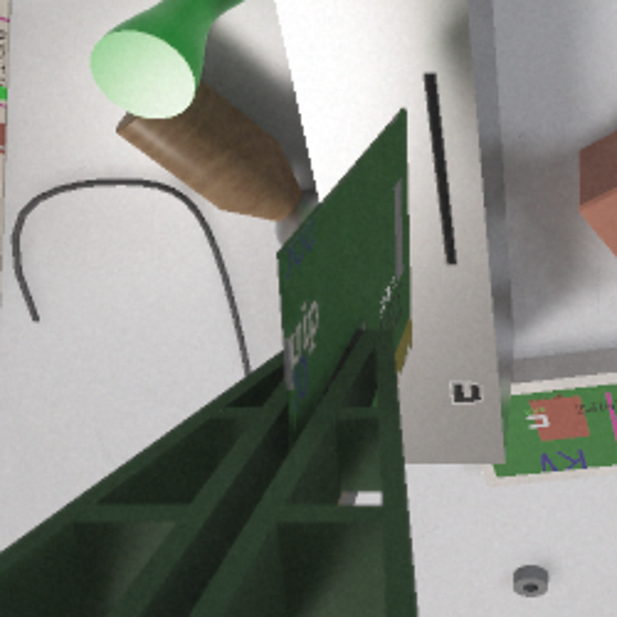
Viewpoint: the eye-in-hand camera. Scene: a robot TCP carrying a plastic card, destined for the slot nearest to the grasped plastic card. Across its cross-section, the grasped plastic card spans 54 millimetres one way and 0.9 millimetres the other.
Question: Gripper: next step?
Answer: Tilt the plastic card's rear end 5° right and 20° away from the camera, pivoting on its tip. Twist it 2° counterclockwise, as seen from its rear end. Move the plastic card 4.9 mm right and 1.1 mm away from the camera. Then guide it straight in.
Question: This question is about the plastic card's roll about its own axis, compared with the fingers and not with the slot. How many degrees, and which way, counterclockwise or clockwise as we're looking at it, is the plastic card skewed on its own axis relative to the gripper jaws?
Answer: 2 degrees clockwise
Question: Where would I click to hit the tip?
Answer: [407, 231]
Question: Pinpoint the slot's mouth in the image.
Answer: [441, 176]
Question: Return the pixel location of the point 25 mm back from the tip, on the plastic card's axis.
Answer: [385, 274]
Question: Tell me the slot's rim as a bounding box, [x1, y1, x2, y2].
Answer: [424, 74, 456, 264]
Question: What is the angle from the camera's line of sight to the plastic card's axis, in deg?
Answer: 21
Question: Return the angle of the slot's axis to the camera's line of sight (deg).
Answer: 37
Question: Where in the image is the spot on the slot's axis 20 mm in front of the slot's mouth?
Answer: [431, 231]
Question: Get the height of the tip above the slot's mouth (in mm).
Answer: 22.7
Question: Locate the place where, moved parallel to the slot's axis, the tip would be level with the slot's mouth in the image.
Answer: [421, 168]
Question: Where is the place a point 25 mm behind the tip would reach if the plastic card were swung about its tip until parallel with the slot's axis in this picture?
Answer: [388, 314]
